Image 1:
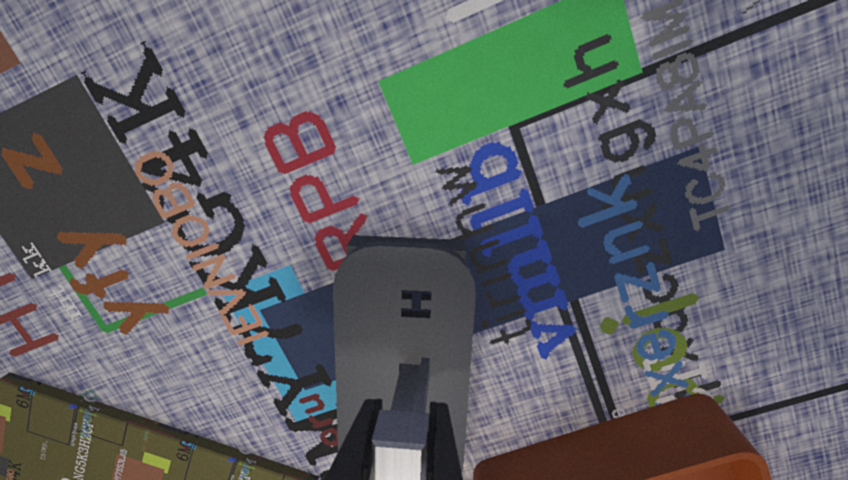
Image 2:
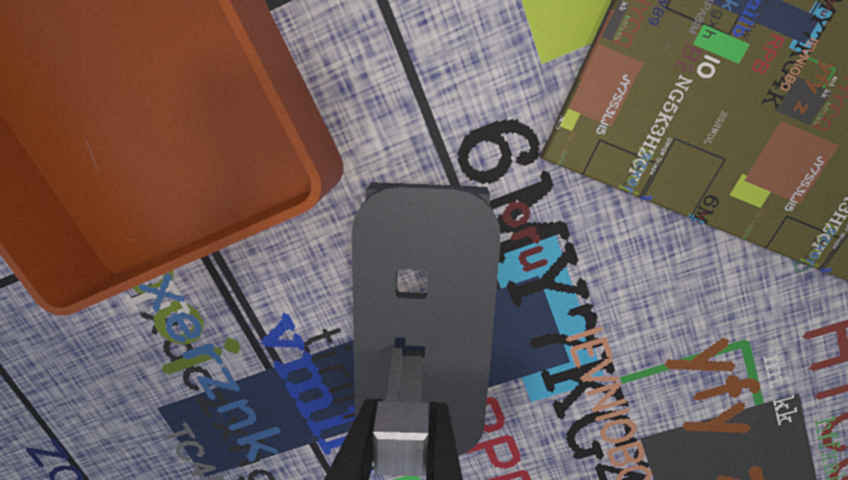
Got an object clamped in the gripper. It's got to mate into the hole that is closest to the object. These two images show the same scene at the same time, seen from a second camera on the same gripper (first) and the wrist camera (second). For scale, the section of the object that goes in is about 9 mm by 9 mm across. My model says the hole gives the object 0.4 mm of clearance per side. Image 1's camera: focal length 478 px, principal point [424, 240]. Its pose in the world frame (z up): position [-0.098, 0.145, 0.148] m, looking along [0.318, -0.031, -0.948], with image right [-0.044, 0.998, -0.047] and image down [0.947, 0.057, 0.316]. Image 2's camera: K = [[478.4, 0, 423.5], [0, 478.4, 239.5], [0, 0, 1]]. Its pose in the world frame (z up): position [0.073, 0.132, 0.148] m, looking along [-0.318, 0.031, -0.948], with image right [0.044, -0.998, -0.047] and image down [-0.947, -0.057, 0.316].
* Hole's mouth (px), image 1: [414, 369]
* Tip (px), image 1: [415, 368]
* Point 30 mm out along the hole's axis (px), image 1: [406, 435]
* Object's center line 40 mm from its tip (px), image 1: [398, 463]
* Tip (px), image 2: [407, 359]
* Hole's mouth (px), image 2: [409, 351]
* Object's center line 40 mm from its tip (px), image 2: [400, 454]
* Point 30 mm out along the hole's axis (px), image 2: [401, 414]
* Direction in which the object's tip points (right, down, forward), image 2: [0.01, -0.32, 0.95]
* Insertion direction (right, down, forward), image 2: [0.05, -0.32, 0.95]
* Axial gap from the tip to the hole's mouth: 1.9 mm
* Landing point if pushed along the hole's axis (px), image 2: [408, 356]
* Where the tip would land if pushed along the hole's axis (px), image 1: [415, 364]

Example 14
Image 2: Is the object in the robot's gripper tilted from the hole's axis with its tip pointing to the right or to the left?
Left

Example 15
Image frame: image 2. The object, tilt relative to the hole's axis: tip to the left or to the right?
Left

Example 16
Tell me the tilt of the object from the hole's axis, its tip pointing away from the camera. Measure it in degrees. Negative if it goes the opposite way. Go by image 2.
0

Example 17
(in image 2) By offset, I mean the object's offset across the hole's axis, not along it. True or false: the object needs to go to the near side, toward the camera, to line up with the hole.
True

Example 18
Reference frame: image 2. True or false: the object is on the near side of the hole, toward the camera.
False
